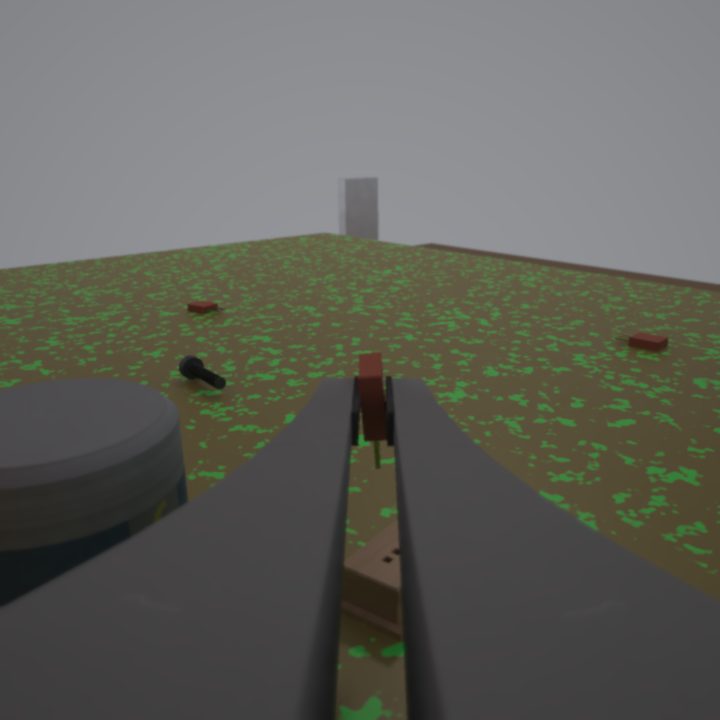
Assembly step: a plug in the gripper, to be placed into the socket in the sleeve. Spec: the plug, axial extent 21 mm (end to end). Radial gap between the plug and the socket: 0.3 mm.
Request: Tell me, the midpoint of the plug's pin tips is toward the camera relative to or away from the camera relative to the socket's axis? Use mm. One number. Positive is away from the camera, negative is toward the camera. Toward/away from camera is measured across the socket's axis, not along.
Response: 0.9

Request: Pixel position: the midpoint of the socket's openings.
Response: (396, 551)

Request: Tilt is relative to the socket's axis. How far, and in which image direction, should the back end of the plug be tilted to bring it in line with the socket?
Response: 4° to the right

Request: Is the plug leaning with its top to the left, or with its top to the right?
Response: Top to the left

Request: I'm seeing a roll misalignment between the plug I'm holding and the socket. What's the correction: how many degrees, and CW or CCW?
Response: 35° CW

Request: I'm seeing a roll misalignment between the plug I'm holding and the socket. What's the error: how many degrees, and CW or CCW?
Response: 35° CCW

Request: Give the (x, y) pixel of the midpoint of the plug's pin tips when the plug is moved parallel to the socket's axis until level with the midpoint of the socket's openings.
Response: (378, 548)

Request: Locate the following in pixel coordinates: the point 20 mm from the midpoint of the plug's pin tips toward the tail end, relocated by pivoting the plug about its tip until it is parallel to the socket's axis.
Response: (377, 365)

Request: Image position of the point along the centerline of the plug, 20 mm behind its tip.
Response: (370, 369)

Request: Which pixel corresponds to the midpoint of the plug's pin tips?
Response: (378, 457)

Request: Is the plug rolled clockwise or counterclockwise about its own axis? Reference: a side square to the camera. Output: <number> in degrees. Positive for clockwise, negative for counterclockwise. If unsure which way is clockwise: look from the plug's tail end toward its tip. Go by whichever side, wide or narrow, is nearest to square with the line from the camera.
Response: 2

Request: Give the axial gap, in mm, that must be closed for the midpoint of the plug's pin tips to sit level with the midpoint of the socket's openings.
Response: 21.5 mm

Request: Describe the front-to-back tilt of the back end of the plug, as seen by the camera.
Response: Leaning toward the camera

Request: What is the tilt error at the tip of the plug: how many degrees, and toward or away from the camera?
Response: 6° away from the camera

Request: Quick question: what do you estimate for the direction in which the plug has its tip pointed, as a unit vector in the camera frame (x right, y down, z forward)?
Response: [0.08, 0.91, 0.40]

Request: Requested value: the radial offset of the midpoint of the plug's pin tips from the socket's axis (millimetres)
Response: 4.0 mm
